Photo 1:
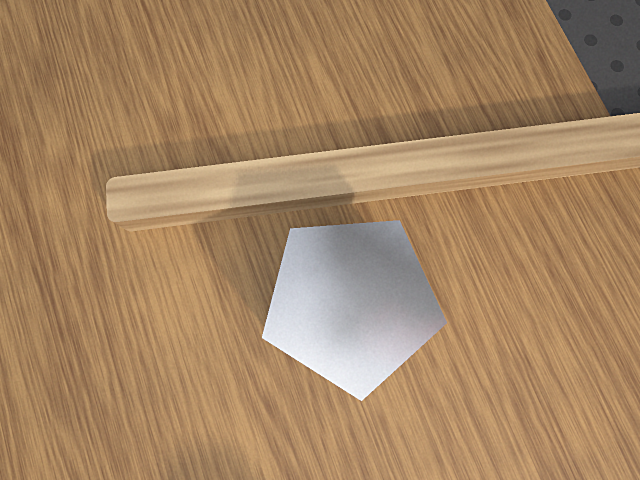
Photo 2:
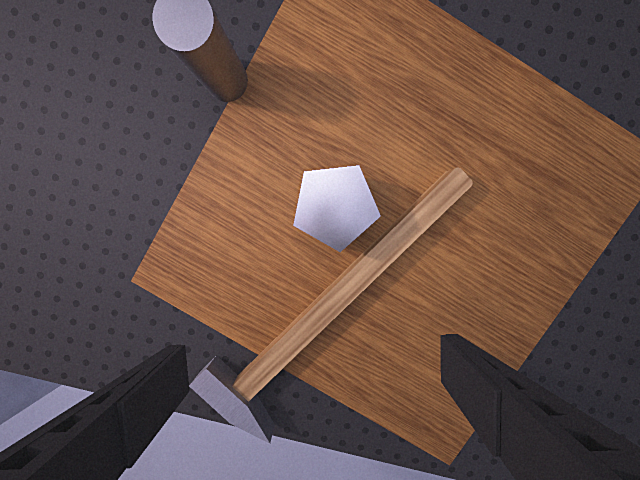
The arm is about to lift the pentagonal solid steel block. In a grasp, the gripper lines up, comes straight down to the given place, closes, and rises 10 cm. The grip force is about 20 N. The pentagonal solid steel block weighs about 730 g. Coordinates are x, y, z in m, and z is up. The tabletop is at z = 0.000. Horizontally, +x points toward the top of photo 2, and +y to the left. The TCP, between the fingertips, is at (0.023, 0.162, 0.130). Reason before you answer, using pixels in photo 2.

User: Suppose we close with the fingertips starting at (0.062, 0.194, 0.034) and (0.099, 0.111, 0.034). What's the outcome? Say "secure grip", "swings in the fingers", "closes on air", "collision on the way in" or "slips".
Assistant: Open fingertips: (272, 235) and (393, 181)
Their height above the table: 0.034 m
Way in: clear.
The fingers overlap it by 0.006 m from their tips.
Width at the pads: 0.055 m
Once gripped, the pads press on it head-on.
Weight: about 730 g
Center of mass: (334, 207), 0.002 m horizontally from the middle of where it's gripped
The pads can hold that.
Answer: secure grip
